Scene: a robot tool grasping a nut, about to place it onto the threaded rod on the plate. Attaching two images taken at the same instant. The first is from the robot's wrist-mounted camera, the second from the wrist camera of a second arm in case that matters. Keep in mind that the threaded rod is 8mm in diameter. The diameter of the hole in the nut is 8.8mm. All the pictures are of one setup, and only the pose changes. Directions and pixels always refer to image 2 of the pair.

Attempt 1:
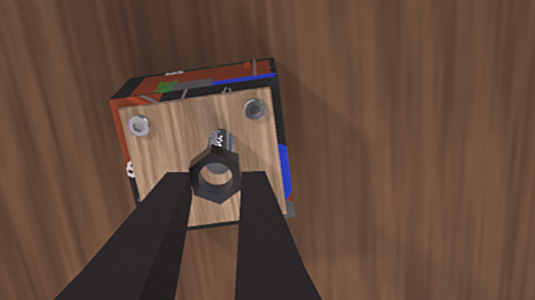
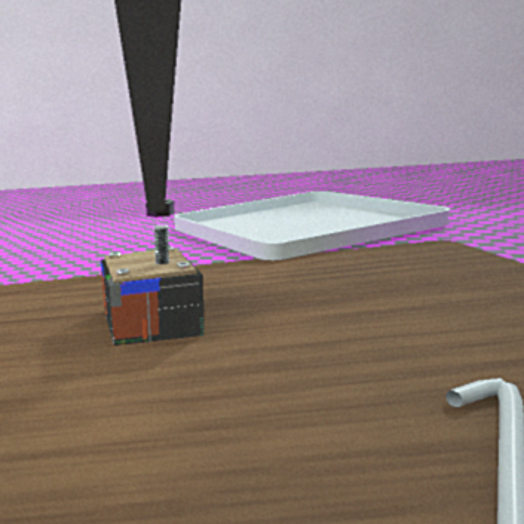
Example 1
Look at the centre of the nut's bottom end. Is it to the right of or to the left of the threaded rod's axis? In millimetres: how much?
0 mm

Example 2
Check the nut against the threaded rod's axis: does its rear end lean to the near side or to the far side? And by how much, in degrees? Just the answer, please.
0°

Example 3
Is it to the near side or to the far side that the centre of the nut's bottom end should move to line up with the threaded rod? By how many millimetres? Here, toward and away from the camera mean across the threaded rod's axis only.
0 mm
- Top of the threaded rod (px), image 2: [160, 226]

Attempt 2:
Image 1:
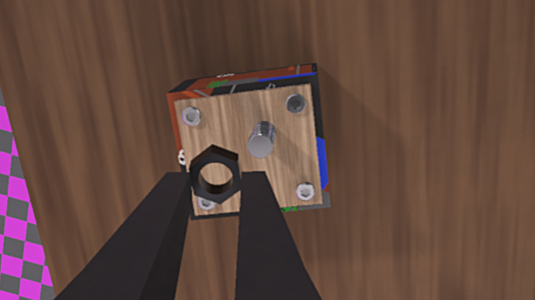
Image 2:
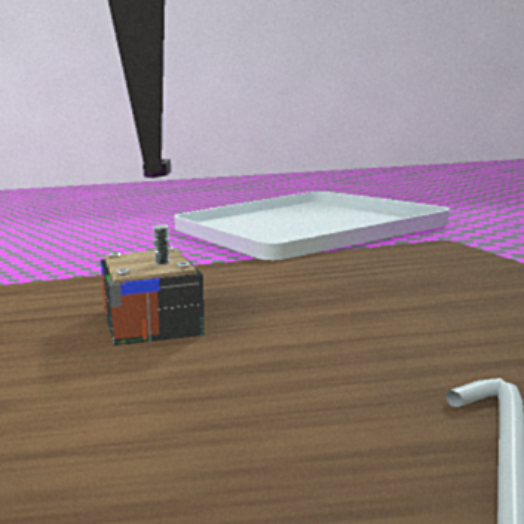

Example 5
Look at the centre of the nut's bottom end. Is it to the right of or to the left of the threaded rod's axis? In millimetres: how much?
Left, 1 mm

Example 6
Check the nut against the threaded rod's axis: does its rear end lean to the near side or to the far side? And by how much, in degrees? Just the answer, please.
Near side, 6°

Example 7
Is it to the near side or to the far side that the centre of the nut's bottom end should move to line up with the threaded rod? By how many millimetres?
Near side, 10 mm
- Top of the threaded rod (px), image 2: [160, 226]

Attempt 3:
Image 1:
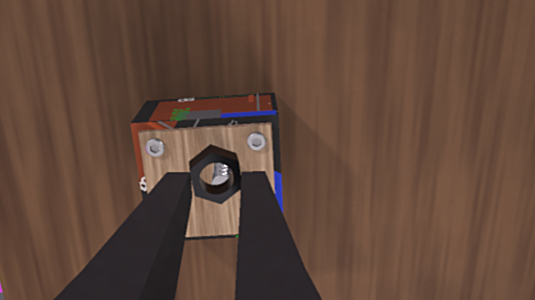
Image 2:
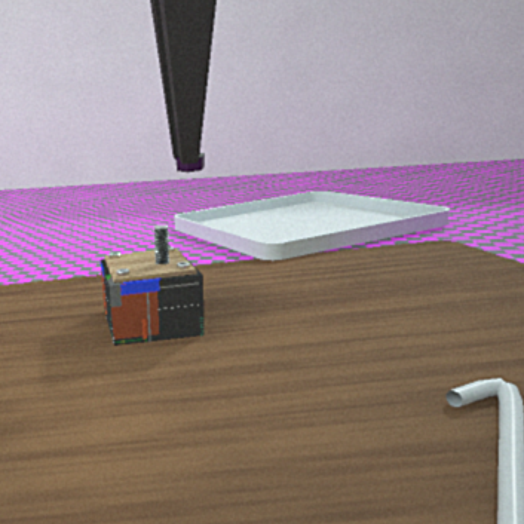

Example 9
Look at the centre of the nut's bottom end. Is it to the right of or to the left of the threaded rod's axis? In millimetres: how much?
Right, 16 mm

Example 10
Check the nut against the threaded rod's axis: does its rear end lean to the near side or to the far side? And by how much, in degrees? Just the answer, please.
Near side, 7°

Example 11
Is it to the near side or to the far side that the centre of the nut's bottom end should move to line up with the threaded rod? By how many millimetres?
Near side, 3 mm
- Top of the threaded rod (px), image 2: [160, 226]

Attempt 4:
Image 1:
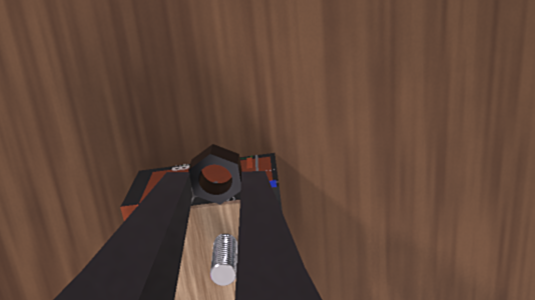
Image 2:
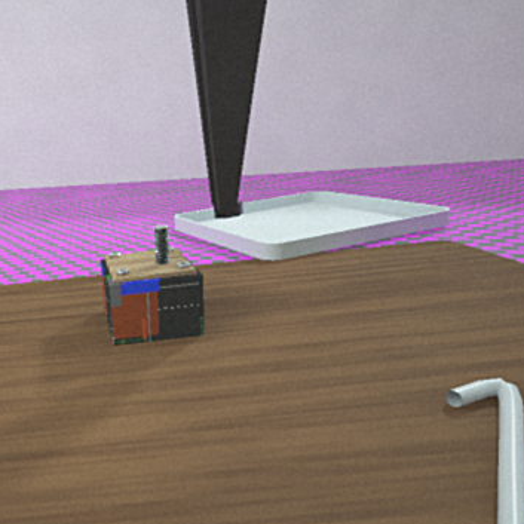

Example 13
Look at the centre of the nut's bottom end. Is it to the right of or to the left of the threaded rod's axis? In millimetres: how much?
Right, 34 mm

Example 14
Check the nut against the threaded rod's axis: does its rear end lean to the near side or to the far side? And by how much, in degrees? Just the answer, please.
Far side, 2°
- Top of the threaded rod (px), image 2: [160, 226]
